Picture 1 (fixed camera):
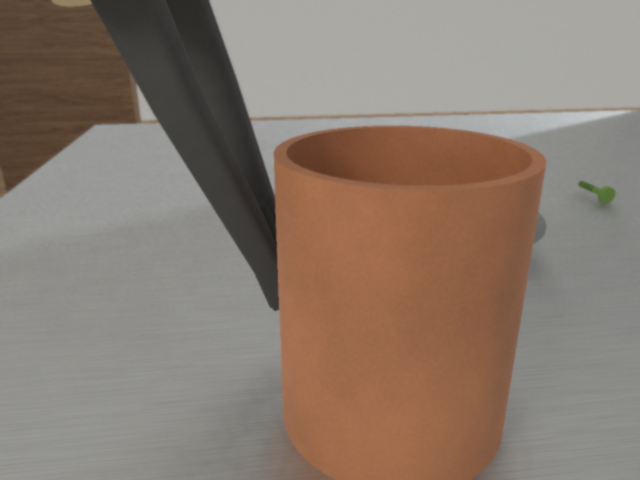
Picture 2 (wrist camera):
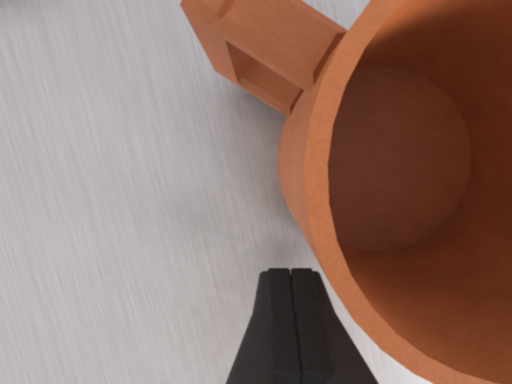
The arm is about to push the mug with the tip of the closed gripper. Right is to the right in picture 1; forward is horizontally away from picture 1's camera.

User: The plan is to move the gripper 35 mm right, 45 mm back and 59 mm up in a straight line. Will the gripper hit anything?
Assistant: Yes
